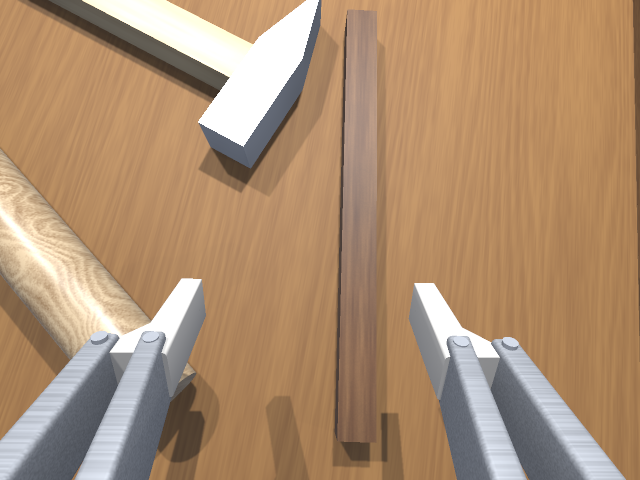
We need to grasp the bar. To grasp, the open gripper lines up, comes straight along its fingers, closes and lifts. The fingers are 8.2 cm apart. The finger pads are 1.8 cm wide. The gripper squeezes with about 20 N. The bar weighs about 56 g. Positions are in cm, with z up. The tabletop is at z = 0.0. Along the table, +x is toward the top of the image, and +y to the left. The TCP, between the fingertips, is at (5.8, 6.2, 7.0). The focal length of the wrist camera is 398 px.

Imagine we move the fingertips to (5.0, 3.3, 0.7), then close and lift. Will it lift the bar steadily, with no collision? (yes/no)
yes

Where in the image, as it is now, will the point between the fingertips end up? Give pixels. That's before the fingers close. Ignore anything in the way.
(361, 325)

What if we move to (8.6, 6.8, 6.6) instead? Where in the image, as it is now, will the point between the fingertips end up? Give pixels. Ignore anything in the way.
(294, 235)

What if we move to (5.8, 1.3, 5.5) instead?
(421, 303)

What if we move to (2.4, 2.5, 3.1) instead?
(386, 380)
